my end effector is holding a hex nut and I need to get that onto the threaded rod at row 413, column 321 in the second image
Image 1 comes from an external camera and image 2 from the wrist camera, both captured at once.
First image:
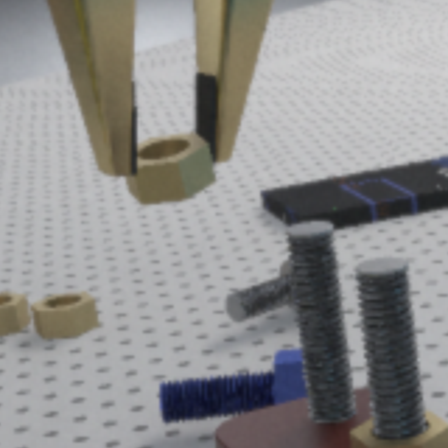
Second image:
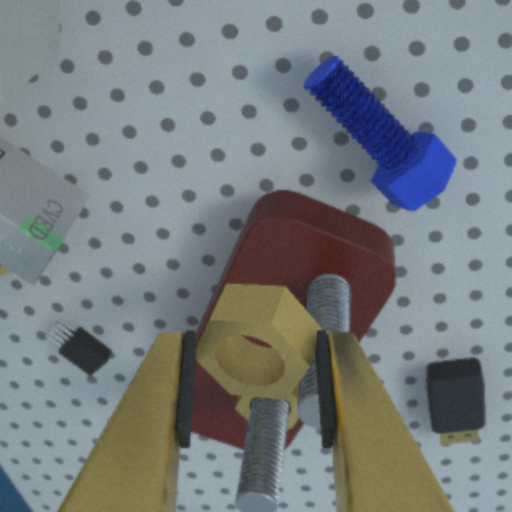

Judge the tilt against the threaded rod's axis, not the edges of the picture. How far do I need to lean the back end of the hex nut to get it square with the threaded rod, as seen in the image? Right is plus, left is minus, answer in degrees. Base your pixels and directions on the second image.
8.7°
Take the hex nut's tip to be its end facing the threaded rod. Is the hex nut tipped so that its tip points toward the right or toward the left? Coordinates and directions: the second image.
Its tip points toward the right.
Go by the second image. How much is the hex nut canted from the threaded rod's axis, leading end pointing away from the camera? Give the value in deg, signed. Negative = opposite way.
-4.8
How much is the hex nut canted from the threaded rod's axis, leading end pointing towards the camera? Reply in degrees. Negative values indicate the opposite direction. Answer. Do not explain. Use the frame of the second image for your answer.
4.8
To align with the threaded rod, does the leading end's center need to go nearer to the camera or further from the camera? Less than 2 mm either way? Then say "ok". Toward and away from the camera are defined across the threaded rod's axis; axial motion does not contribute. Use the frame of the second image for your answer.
Further
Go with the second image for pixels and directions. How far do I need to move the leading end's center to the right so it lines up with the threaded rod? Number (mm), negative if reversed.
13.9
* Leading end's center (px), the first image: (172, 187)
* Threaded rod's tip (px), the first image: (309, 227)
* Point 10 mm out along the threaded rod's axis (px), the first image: (303, 186)
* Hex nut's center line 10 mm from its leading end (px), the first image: (163, 149)
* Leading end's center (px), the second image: (264, 323)
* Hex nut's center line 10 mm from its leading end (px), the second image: (249, 360)
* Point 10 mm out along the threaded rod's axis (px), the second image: (319, 446)
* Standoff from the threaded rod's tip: 9.8 mm
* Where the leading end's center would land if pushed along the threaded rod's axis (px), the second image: (269, 291)
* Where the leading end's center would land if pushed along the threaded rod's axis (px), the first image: (178, 226)
